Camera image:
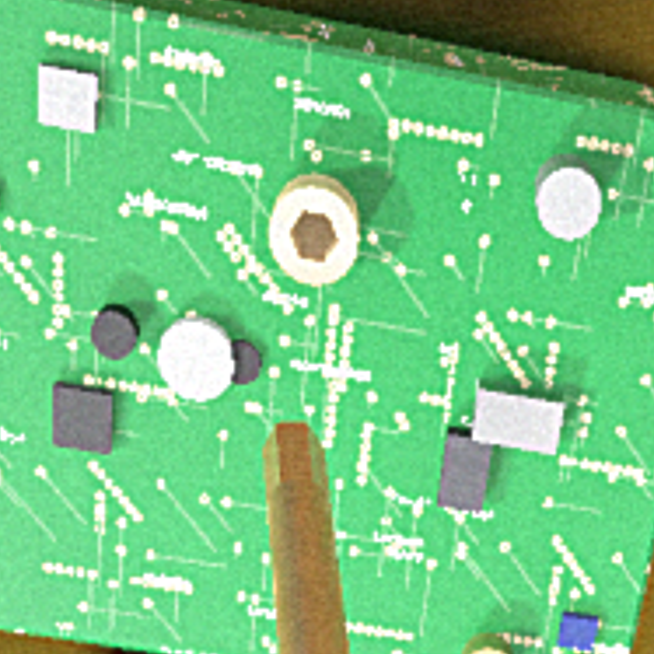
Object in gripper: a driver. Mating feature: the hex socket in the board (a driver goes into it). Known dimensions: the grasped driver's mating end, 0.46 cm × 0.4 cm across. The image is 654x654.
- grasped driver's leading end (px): (293, 446)
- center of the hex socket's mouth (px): (313, 236)
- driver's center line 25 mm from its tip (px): (310, 617)
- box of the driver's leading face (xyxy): [263, 419, 322, 473]
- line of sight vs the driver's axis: 24.7 degrees
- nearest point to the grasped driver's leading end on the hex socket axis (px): (276, 441)
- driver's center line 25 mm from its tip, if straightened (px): (273, 572)
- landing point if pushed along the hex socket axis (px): (326, 240)
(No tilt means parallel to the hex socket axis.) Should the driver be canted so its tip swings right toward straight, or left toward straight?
Right
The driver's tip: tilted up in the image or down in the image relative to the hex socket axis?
up
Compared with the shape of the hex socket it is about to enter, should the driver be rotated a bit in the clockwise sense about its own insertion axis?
Yes
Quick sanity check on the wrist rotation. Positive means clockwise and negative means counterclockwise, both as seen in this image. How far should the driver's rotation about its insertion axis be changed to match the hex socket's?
10.6°
